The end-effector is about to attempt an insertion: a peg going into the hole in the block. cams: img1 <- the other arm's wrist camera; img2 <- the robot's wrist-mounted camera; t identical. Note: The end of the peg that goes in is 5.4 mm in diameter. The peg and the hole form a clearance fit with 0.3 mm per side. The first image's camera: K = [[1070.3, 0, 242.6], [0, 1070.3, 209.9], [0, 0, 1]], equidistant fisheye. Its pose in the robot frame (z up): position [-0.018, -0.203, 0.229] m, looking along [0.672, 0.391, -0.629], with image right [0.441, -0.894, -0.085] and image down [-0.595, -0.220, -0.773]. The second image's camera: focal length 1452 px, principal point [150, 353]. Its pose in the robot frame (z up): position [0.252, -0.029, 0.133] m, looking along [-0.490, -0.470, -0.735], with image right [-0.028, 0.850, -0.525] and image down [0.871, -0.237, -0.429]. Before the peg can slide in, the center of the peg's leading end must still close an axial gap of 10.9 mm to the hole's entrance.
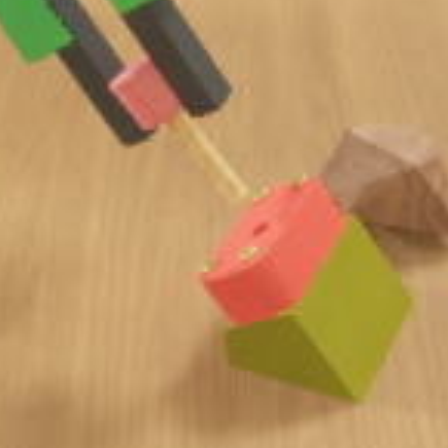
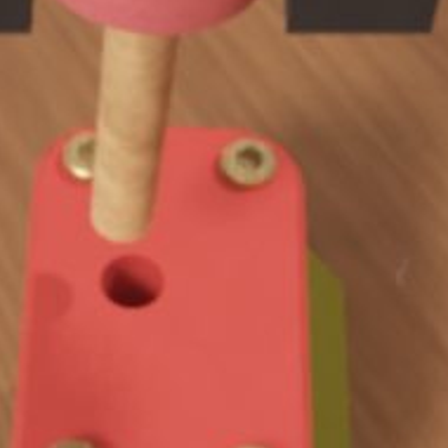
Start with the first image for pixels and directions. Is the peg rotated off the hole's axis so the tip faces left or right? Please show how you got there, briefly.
Tip at [240, 197]
30 mm back along its center line: [172, 113]
If it were straight, that would be at [176, 110]
The difference has a component of 5.6 px left
At about 3.76 px/mm, that's 5.6 / 3.76 = 1.5 mm
Its back end leans asin(1.5 / 30) = 3° that way, so its tip points right
Answer: right
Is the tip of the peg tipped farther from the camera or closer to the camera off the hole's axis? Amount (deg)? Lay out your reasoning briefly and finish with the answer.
If it were straight, the peg would be seen about 73° from end-on
It's seen about 74° from end-on
Its back end leans 74 - 73 = 1° farther from the camera, so its tip points closer to the camera
Answer: closer, 1°
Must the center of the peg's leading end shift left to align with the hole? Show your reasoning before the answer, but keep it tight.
Tip at [240, 197], hole at [259, 229]
Gap along the axis ≈ 10.9 mm
Pushed straight in, it lands at [263, 227]
Its miss has a component of 3.5 px right
Scale that way ≈ 3.61 px/mm
Offset = 3.5 / 3.61 = 1.0 mm
Answer: yes
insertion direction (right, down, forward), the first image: [0.56, 0.77, 0.31]
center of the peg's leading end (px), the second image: [122, 216]
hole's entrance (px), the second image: [132, 281]
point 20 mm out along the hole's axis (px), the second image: [137, 149]
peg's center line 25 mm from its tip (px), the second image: [144, 9]
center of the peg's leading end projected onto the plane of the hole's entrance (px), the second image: [120, 283]
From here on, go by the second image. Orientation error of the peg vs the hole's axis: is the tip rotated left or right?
left
